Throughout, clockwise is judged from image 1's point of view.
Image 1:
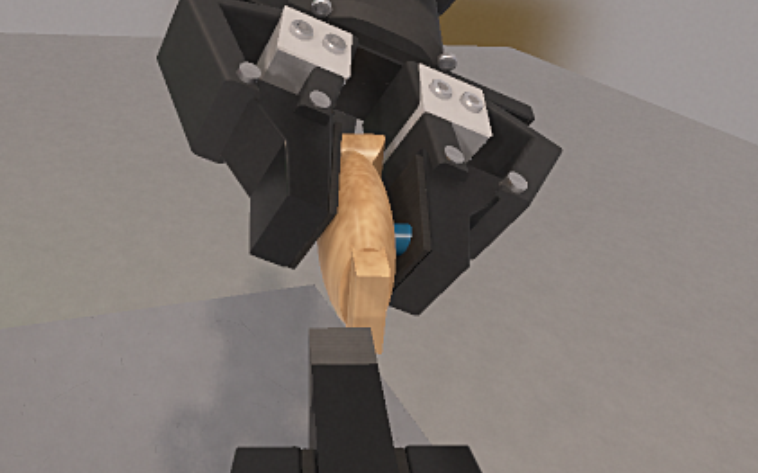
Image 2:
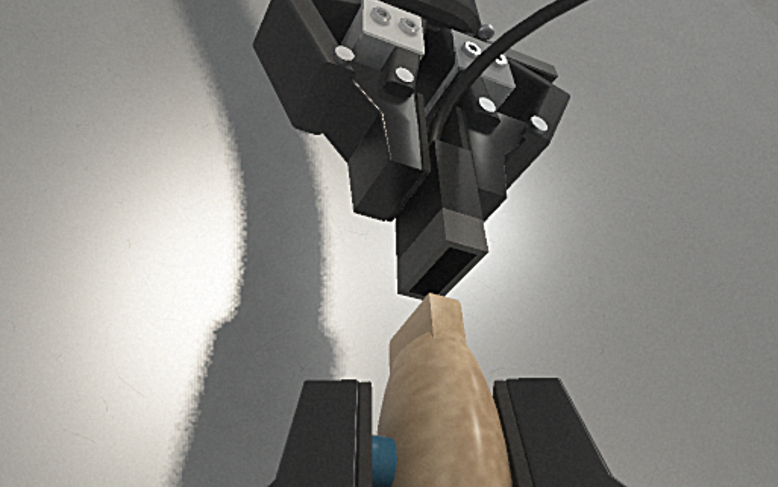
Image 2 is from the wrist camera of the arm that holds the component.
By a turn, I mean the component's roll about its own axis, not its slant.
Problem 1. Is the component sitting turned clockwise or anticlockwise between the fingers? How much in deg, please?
22.4 degrees anticlockwise
